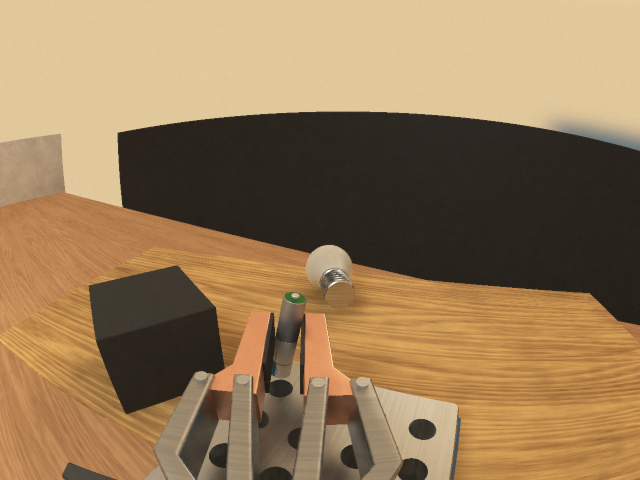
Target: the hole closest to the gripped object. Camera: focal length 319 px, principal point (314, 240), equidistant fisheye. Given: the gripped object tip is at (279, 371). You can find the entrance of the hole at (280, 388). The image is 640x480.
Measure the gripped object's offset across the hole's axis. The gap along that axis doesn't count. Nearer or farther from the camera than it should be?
farther
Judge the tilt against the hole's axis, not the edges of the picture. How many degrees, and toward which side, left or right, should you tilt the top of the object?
10.4 degrees, left
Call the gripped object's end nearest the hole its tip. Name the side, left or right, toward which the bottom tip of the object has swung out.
left
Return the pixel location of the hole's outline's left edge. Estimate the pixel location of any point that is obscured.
(267, 388)
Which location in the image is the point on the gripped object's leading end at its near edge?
(279, 378)
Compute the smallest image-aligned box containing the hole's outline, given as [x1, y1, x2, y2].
[267, 379, 292, 397]
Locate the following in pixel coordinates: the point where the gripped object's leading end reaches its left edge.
(269, 370)
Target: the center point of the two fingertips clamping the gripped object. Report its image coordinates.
(288, 328)
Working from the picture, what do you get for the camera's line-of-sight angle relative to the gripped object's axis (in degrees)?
48.5
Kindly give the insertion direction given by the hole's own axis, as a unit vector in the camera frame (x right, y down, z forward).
[-0.03, 0.95, 0.31]
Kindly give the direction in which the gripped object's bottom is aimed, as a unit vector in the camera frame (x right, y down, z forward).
[-0.21, 0.93, 0.29]
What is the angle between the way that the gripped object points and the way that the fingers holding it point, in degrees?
94.7
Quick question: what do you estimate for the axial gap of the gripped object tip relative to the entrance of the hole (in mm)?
7.6
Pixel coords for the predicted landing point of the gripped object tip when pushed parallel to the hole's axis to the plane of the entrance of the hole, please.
(280, 382)
